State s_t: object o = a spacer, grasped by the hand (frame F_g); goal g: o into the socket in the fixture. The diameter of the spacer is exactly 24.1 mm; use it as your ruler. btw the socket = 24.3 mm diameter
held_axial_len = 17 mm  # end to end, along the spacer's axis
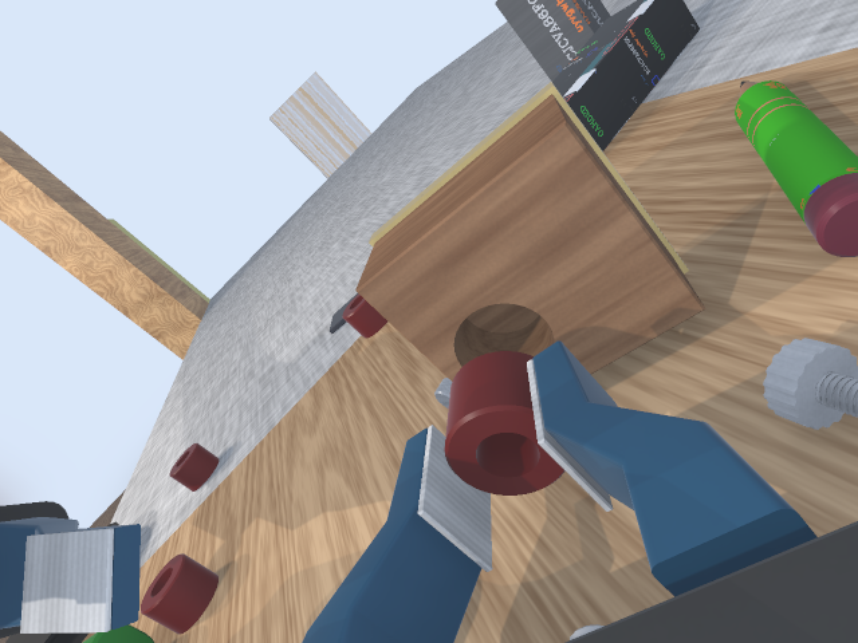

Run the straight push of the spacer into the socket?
Yes. It's lined up and straight, so guide it straight in.
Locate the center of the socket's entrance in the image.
(503, 346)
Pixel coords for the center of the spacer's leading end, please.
(505, 396)
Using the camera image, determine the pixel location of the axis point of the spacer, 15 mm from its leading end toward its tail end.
(507, 447)
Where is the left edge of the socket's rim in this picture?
(454, 348)
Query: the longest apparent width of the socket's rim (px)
100 px
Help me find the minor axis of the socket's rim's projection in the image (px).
81 px
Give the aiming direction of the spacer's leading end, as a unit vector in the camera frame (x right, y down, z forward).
[0.10, -0.54, 0.83]
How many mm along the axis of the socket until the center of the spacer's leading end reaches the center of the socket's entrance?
19 mm
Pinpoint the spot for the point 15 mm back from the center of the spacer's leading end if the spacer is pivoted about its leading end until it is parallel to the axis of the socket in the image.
(507, 446)
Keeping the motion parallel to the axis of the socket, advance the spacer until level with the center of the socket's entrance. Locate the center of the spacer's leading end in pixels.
(503, 346)
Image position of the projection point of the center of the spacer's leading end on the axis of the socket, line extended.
(505, 396)
